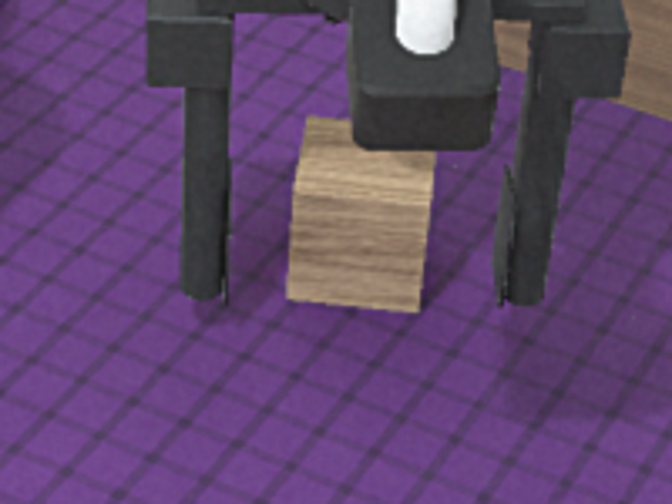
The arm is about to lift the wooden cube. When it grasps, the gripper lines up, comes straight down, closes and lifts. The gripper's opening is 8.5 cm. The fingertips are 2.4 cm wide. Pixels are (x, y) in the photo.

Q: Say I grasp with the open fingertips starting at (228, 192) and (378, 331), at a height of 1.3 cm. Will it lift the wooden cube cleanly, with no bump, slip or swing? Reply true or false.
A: false
